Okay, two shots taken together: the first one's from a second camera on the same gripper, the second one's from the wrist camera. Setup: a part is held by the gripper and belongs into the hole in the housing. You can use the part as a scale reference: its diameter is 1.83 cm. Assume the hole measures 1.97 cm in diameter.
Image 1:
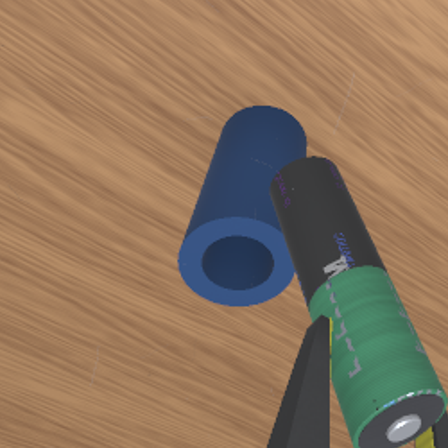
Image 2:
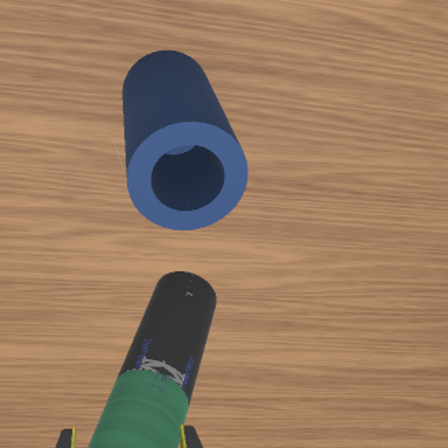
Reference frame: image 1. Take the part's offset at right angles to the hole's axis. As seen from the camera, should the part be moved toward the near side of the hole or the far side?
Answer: far

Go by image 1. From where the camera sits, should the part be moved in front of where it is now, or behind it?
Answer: behind

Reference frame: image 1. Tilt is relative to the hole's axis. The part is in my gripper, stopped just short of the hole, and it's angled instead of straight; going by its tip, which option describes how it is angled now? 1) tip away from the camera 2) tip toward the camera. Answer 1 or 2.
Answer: 2

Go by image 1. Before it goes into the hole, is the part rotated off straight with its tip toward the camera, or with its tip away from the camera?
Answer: It's rotated with its tip toward the camera.

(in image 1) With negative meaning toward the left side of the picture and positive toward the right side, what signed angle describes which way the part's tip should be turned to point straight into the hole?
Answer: +18.8°

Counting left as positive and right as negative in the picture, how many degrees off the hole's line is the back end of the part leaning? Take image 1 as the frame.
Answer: -18.8°
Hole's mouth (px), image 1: (238, 263)
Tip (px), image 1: (305, 183)
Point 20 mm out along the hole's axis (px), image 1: (226, 318)
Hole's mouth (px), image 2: (187, 179)
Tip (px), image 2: (186, 295)
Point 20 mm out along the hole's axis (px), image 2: (198, 219)
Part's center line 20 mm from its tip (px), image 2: (168, 345)
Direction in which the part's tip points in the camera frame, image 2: [0.25, -0.52, 0.82]
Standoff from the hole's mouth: 5 mm
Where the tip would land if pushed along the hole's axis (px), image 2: (184, 285)
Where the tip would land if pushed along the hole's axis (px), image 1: (305, 173)

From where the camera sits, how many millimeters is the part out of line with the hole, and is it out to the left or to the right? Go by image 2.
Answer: 7 mm, to the left

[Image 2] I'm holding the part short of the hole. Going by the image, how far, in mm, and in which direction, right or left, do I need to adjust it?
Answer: 7 mm, right
